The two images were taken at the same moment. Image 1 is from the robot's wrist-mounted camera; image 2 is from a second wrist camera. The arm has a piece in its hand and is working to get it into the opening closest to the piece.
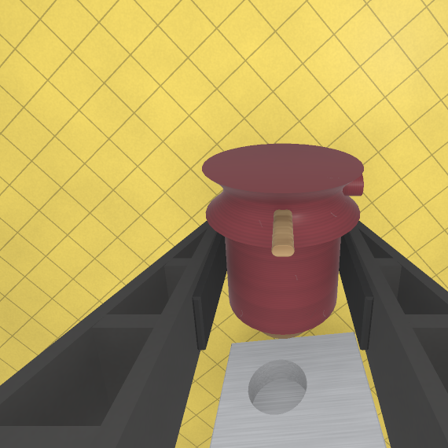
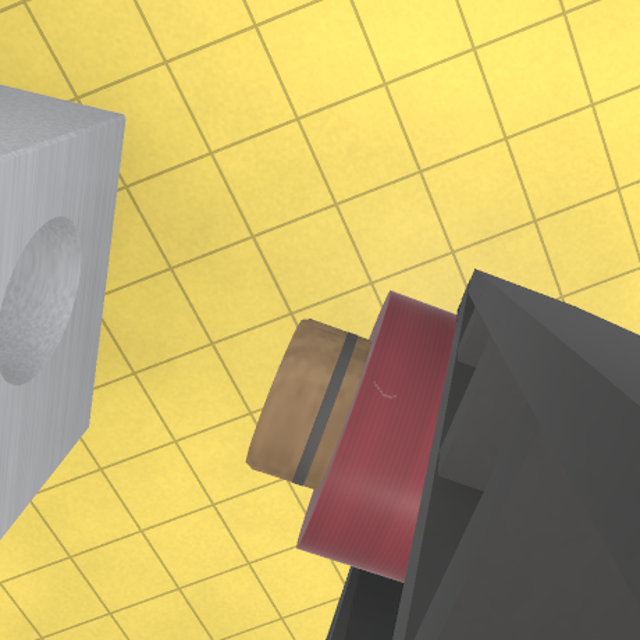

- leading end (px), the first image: (282, 314)
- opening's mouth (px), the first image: (277, 384)
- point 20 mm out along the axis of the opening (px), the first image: (270, 335)
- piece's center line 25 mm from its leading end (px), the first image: (282, 245)
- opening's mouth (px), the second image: (43, 300)
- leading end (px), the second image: (275, 389)
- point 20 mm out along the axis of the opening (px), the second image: (217, 335)
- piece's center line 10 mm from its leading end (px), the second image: (352, 416)
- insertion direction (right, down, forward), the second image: [-0.96, -0.22, -0.14]
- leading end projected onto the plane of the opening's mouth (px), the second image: (36, 342)
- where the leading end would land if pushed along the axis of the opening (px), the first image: (292, 385)
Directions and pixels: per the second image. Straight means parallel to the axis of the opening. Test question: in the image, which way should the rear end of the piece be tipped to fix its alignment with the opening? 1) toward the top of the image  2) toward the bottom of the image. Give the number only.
1
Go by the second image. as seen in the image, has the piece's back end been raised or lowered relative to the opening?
it's been lowered.
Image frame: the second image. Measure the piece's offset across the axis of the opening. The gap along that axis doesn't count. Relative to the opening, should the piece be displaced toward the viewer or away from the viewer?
Toward the viewer
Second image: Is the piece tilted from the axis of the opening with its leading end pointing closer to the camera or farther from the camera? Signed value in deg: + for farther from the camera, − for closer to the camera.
0
